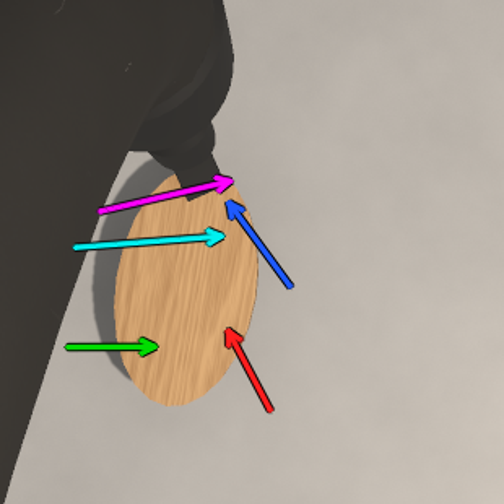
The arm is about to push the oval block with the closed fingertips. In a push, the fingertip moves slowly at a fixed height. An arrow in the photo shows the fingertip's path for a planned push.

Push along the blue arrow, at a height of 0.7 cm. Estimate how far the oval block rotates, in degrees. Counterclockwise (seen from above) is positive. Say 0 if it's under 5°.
17

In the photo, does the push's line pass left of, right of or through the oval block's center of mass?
Right of it

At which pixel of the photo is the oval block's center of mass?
(188, 286)

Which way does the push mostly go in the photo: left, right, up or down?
up

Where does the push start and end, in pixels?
From (290, 286) to (229, 203)
